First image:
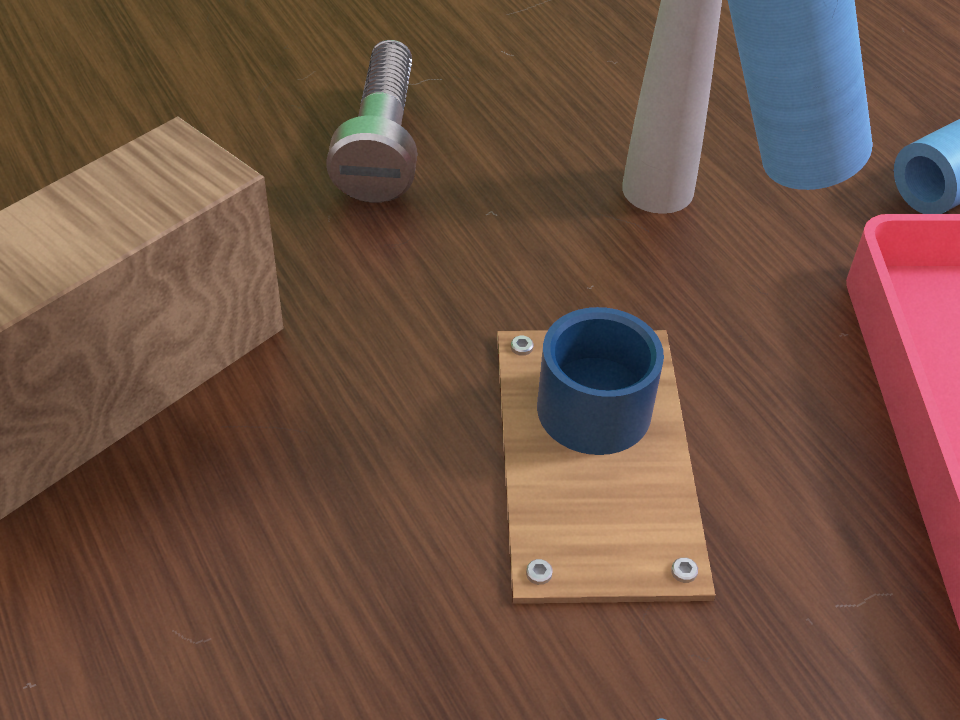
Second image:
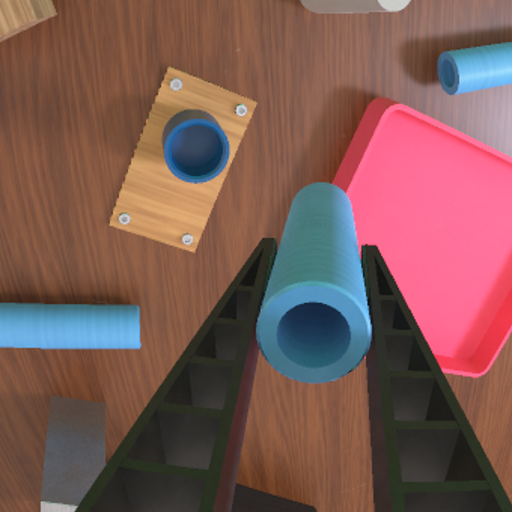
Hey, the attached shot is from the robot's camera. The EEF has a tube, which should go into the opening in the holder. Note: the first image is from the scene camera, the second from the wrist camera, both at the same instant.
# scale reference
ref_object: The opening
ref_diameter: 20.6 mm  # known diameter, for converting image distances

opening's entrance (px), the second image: (197, 151)
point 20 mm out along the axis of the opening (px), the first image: (613, 283)
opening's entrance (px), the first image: (603, 350)
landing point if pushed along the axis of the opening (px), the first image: (764, 330)
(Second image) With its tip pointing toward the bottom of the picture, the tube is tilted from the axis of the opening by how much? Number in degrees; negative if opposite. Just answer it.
9
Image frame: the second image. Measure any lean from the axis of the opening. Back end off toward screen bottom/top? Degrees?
Toward screen top, 9°
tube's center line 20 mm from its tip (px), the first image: (802, 67)
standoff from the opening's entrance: 48.8 mm
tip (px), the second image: (321, 212)
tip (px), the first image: (816, 151)
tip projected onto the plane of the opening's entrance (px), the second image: (284, 168)
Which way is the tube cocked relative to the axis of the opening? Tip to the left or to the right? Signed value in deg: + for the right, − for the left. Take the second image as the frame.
18
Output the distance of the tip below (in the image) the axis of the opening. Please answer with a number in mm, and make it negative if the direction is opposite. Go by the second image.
10.6
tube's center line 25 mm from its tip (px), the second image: (320, 233)
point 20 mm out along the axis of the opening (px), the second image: (202, 166)
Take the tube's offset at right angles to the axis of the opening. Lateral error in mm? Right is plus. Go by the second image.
34.6 mm
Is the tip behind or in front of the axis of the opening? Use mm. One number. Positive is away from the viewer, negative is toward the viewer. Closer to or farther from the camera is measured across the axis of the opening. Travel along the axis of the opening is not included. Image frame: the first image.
16.1
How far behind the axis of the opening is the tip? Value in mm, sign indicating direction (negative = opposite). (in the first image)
16.1
